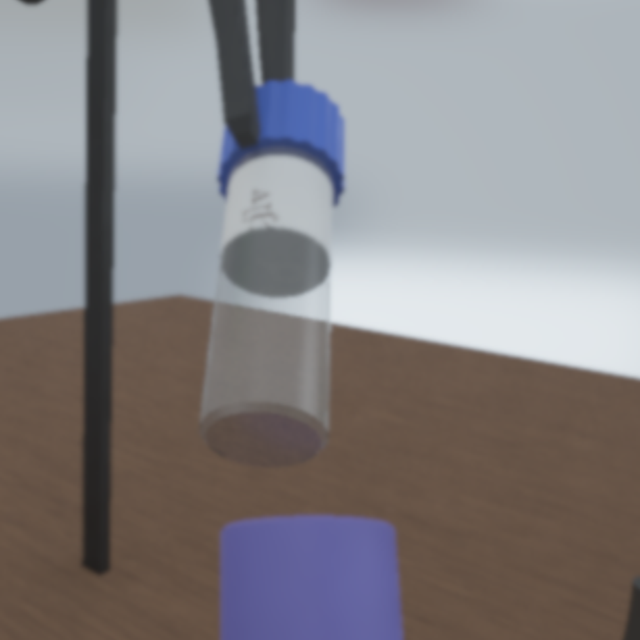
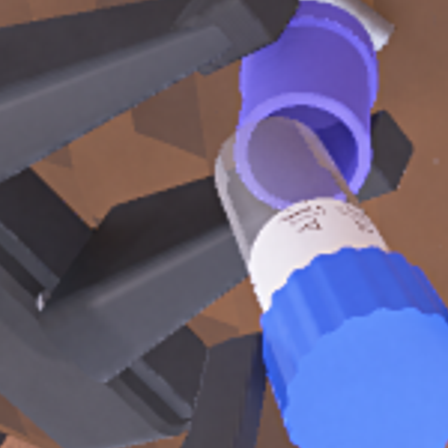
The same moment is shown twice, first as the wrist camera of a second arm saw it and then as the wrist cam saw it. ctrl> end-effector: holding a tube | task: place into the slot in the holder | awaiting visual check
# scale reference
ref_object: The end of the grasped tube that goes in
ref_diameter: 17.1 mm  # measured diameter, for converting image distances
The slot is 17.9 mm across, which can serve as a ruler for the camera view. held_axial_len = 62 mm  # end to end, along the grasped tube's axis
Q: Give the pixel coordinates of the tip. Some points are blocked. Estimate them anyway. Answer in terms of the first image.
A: (263, 441)
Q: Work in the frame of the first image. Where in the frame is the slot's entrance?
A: (307, 528)
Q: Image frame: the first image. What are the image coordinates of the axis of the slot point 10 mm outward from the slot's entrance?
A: (304, 450)
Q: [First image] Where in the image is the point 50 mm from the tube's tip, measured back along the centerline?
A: (281, 174)
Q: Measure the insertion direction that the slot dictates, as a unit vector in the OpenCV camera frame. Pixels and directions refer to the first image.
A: [0.00, 0.92, -0.40]
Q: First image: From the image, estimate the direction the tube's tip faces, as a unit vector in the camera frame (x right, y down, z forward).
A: [-0.08, 0.78, -0.62]
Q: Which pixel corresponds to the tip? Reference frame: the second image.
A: (270, 167)
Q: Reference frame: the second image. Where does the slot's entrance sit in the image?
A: (302, 155)
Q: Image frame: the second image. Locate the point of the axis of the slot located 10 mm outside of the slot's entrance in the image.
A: (300, 186)
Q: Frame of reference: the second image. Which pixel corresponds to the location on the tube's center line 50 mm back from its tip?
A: (355, 338)
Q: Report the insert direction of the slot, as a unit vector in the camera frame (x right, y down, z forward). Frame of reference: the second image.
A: [-0.02, -0.53, 0.85]
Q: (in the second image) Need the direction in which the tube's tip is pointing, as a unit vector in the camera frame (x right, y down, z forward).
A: [-0.28, -0.44, 0.85]
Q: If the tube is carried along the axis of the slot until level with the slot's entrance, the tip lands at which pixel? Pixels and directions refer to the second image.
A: (274, 135)
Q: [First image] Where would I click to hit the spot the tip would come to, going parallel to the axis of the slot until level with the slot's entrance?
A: (264, 526)
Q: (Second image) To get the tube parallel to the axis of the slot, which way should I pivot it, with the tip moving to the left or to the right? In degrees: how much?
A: Right, 14 degrees
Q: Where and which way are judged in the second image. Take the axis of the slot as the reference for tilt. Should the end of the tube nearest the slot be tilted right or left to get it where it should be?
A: right
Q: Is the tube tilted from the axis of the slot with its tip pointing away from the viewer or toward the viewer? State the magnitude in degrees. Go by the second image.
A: Away, 7 degrees
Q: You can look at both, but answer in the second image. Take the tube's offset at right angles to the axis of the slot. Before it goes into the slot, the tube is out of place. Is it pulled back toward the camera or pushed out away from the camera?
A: Pulled back
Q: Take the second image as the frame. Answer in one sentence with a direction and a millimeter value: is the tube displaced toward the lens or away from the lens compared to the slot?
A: It is displaced 3.1 mm toward the lens.
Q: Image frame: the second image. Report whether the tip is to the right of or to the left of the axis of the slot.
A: Left
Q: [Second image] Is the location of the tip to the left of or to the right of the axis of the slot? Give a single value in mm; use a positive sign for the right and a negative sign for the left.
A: -4.7
